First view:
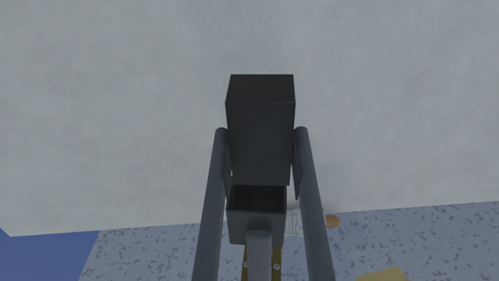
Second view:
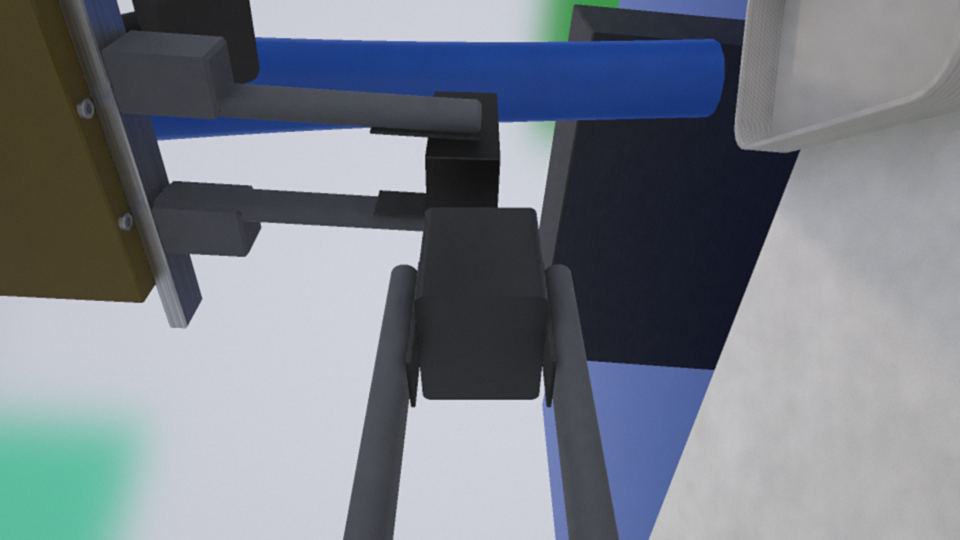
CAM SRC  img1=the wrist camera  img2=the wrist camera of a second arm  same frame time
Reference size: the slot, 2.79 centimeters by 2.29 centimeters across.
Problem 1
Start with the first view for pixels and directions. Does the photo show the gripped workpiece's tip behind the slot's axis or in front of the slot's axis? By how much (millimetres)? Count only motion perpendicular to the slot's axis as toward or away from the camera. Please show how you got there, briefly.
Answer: The first view: leading end at [261, 169], slot at [257, 193]
The second view: leading end at [462, 199], slot at [481, 260]
Let g be the gap along the axis, d the offset away from the first view's camera, and s the offset to the right in the first view
s ≈ 2.1 mm
In the first view it looks 10.7 mm out along the axis: 0.63 g + 0.78 d - 0.01 s = 10.7
In the second view it looks -5.0 mm across the axis (right is positive): 1.0 d + 0.06 s = -5.0
Solving: g = 23.4 mm, d = -5.1 mm
=> in front, 5.1 mm
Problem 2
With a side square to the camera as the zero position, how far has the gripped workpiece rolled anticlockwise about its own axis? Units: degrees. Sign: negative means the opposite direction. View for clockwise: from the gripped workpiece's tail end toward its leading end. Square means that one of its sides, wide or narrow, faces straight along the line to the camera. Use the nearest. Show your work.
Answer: Across its leading end, its midline runs from [235, 168] to [288, 169]
Square to the camera, that would run from [235, 169] to [288, 169]
So it's rolled about 2° clockwise
=> -2
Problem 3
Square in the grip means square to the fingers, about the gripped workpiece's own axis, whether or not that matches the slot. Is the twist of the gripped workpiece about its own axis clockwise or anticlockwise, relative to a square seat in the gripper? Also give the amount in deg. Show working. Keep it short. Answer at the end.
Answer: Across its leading end, its midline runs from [235, 168] to [288, 169]
Square in the fingers, that would run from [235, 169] to [288, 169]
So it's rolled about 2° clockwise
=> clockwise, 2°
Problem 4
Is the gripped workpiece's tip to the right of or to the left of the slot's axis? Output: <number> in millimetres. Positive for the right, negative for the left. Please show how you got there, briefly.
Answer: Leading end at [261, 169], slot at [257, 193]
Gap along the axis ≈ 23.4 mm
Pushed straight in, it lands at [261, 201]
Its miss has a component of 4.1 px to the right
Scale that way ≈ 1.95 px/mm
Offset = 4.1 / 1.95 = 2.1 mm
=> 2.1
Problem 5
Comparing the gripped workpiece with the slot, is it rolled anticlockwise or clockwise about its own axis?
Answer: anticlockwise
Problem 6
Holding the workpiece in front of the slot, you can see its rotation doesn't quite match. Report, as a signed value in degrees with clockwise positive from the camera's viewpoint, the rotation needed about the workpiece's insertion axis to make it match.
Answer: +2 degrees
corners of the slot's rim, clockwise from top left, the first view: [233, 175], [284, 178], [284, 213], [227, 209]
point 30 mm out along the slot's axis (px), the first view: [257, 151]
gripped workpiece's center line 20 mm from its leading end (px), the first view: [261, 136]
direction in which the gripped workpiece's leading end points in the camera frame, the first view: [0.03, 0.75, 0.66]
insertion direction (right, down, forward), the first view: [0.02, 0.75, 0.66]
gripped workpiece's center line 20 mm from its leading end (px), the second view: [463, 163]
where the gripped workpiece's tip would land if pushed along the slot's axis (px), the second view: [459, 252]
